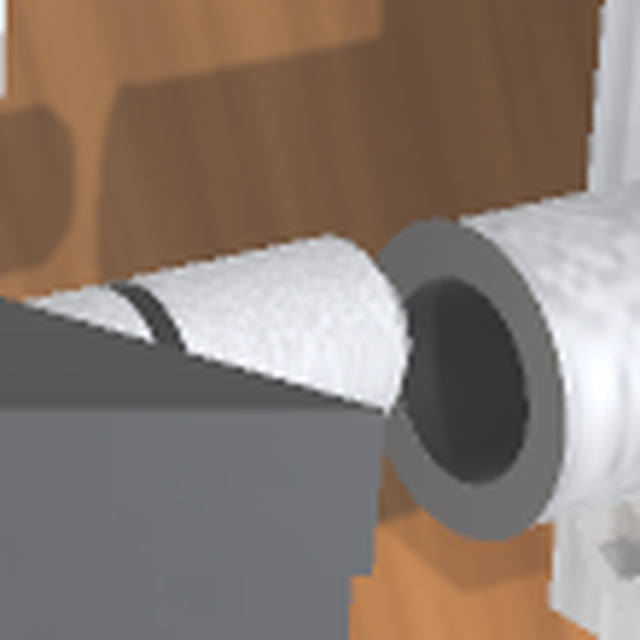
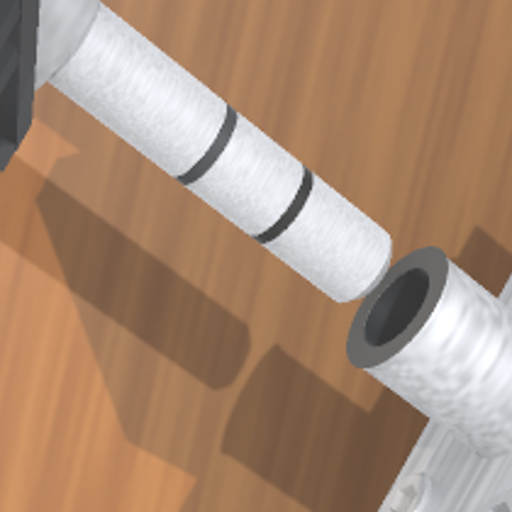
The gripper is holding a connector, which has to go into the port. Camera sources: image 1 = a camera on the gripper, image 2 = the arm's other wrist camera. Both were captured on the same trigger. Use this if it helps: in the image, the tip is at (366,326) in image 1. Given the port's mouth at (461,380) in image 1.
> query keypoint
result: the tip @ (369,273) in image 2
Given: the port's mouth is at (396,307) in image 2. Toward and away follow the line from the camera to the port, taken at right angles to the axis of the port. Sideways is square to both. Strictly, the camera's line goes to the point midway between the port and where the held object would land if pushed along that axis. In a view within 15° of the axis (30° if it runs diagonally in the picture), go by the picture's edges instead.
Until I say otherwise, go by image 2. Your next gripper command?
Shift the connector 1 mm down in the image and 3 mm closer to the camera. Then push it straight in.
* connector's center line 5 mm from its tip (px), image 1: (241,355)
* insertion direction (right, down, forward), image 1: [0.89, -0.17, 0.43]
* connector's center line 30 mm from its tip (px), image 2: (60,31)
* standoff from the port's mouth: 2 mm
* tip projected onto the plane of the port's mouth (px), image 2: (390,290)
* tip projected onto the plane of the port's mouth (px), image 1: (422,313)
